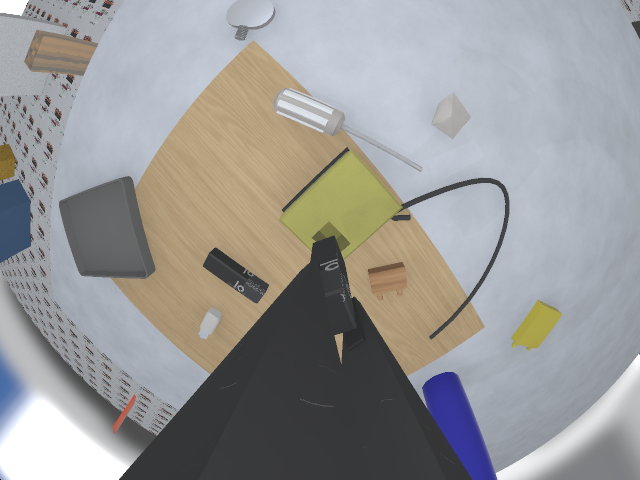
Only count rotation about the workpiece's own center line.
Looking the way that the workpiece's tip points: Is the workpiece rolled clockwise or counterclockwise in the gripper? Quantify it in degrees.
23.3° clockwise
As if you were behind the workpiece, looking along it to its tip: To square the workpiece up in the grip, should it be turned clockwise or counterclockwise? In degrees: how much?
23.3° counterclockwise
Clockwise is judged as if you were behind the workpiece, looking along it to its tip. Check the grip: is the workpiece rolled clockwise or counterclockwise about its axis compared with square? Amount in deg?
23.3° clockwise
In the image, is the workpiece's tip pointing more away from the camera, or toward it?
away
